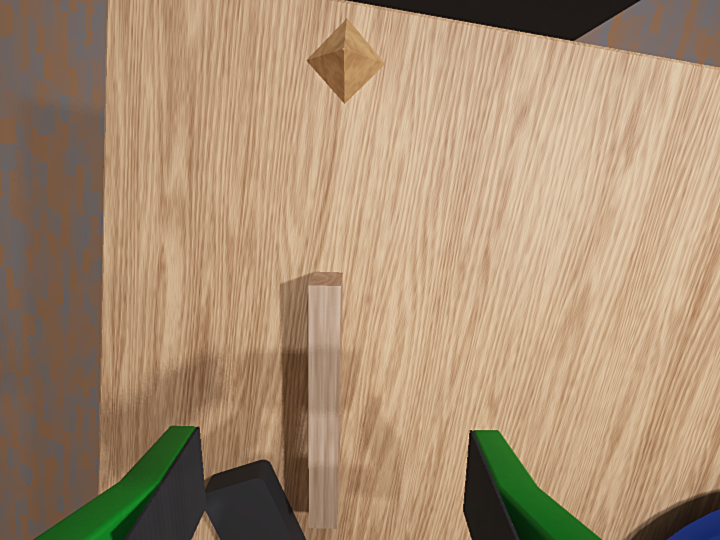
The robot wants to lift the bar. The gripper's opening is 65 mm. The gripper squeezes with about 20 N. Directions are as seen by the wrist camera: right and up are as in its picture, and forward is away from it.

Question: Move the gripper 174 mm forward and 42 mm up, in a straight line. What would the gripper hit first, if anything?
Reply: The table

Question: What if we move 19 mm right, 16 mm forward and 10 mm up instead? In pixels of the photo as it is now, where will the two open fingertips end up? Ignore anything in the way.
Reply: (292, 404) and (520, 407)

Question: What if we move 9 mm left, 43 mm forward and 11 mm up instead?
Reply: (223, 377) and (408, 379)
